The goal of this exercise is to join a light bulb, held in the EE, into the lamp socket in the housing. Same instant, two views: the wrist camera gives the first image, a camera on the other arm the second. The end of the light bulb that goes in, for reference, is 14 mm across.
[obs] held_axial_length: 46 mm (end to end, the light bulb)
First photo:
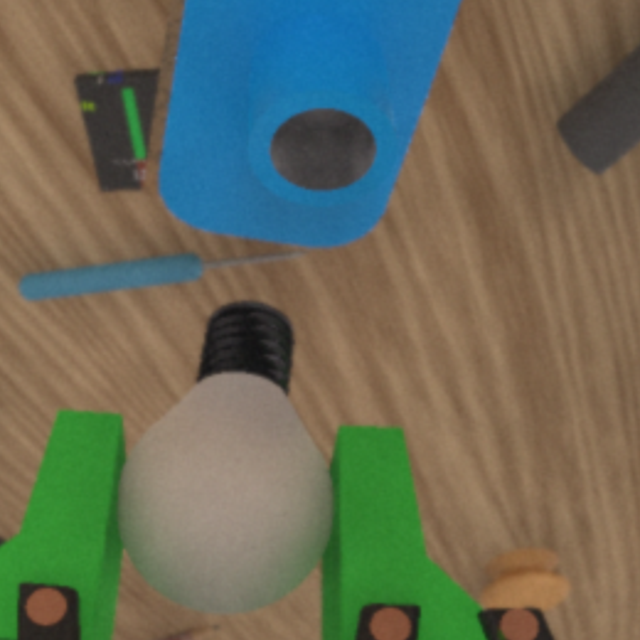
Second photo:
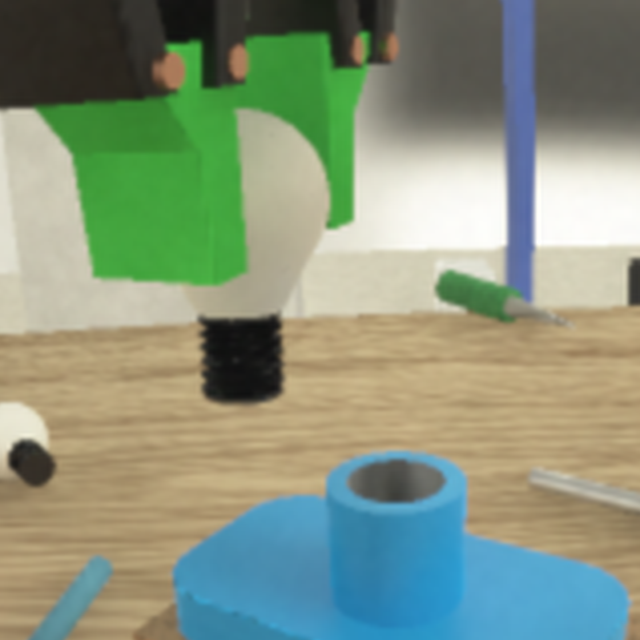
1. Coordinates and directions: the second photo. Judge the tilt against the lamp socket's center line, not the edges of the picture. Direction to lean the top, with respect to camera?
Toward the camera.
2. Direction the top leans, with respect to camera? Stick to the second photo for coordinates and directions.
Away from the camera.
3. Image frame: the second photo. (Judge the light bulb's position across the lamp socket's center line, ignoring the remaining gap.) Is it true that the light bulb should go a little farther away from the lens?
No
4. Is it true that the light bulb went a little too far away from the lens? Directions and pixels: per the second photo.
Yes
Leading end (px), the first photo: [251, 328]
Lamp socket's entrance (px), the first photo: [323, 151]
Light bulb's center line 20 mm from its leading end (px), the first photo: [235, 436]
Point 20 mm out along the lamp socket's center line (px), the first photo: [328, 255]
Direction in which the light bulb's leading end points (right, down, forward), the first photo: [0.16, -0.72, 0.67]
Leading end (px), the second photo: [243, 393]
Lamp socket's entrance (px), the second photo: [396, 480]
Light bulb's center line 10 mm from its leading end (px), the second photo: [241, 333]
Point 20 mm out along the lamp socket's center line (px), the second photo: [393, 350]
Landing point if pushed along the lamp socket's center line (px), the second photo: [246, 431]
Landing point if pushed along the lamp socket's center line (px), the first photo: [252, 295]
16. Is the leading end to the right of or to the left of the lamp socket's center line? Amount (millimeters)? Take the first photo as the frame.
10.4 mm left
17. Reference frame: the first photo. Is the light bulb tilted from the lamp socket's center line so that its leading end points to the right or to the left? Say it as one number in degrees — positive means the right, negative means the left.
4.4
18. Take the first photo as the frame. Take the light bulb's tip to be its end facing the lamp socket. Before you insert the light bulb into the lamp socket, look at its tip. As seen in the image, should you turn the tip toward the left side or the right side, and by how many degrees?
The left side, 4.4 degrees
